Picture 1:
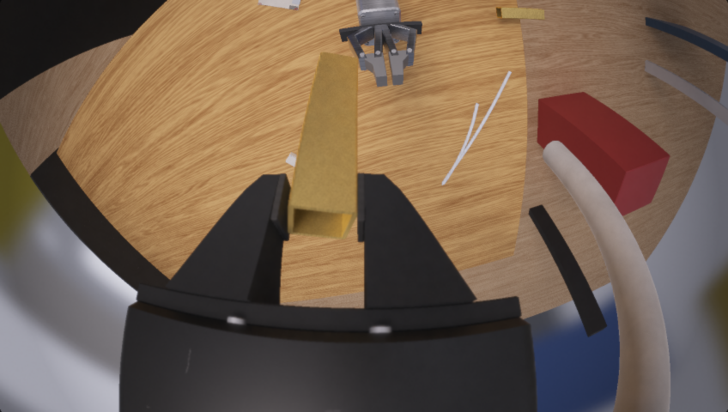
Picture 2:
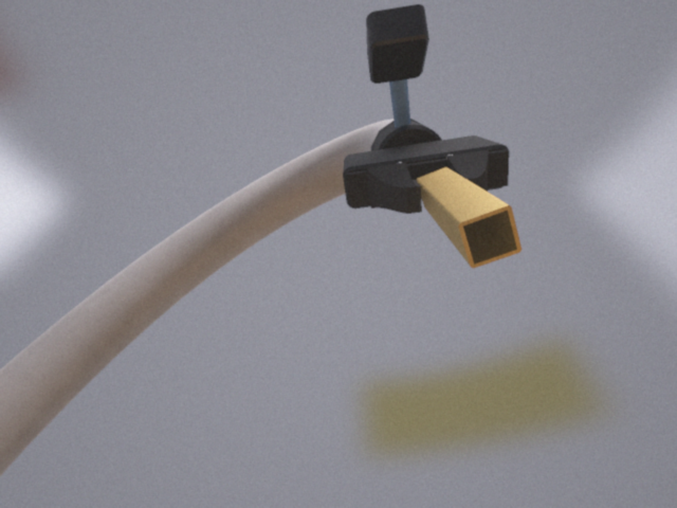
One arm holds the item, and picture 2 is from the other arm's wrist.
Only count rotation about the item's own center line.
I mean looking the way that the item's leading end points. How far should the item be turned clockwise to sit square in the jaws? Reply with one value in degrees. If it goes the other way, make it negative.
-14
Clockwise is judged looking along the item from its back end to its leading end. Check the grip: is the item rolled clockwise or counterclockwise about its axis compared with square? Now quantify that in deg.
14 deg clockwise
